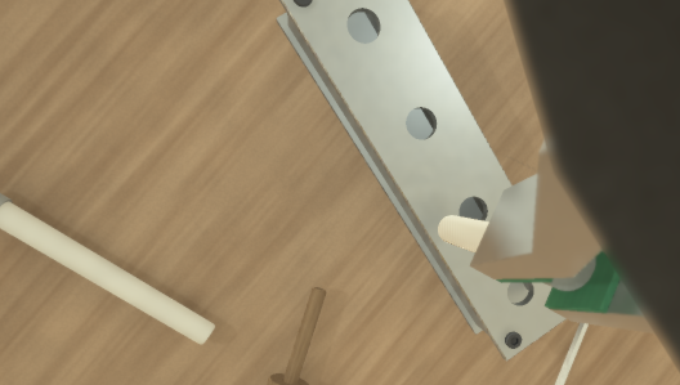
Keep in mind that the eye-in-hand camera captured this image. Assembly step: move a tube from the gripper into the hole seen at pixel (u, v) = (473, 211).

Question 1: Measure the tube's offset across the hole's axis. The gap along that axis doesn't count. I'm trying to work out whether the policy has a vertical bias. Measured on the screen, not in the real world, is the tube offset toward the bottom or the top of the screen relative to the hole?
Bottom

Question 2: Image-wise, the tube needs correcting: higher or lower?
Higher

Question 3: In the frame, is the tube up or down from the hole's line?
It's down from the line in the frame.

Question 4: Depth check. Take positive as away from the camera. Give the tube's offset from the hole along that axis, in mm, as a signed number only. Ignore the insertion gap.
-8.8
